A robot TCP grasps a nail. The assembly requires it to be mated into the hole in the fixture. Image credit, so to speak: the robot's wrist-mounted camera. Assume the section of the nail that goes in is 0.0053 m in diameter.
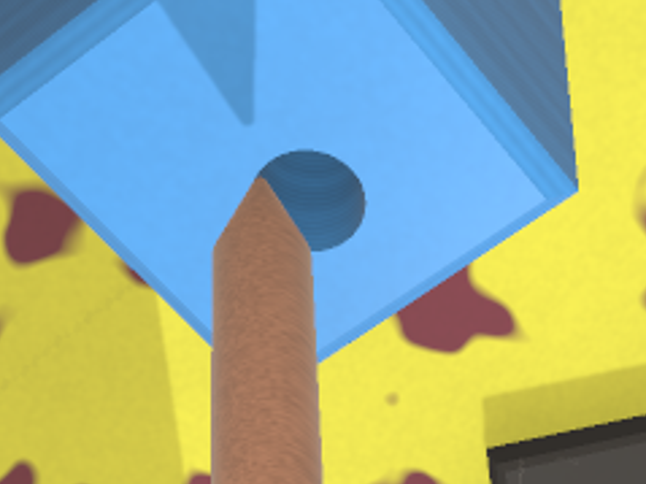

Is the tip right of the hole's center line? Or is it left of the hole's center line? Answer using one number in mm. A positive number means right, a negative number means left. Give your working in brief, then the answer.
Tip at (260, 183), hole at (308, 201)
Gap along the axis ≈ 2.6 mm
Pushed straight in, it lands at (262, 159)
Its miss has a component of 48.6 px left
Scale that way ≈ 17.9 px/mm
Offset = 48.6 / 17.9 = 2.7 mm
So: -2.7
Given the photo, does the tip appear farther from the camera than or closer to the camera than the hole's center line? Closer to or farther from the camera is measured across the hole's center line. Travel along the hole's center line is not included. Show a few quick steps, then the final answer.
Tip at (260, 183), hole at (308, 201)
Gap along the axis ≈ 2.6 mm
Pushed straight in, it lands at (262, 159)
Its miss has a component of 37.1 px closer to the camera
Scale that way ≈ 15.72 px/mm
Offset = 37.1 / 15.72 = 2.4 mm
So: Closer
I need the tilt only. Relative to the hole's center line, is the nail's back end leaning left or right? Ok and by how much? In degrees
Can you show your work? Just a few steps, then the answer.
Tip at (260, 183)
20 mm back along its center line: (265, 393)
If it were straight, that would be at (244, 394)
The difference has a component of 21.1 px right
At about 20.38 px/mm, that's 21.1 / 20.38 = 1.0 mm
Its back end leans asin(1.0 / 20) = 3° that way, so its tip points left
So: 3° right
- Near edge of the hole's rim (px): (311, 150)
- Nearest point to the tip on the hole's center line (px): (306, 226)
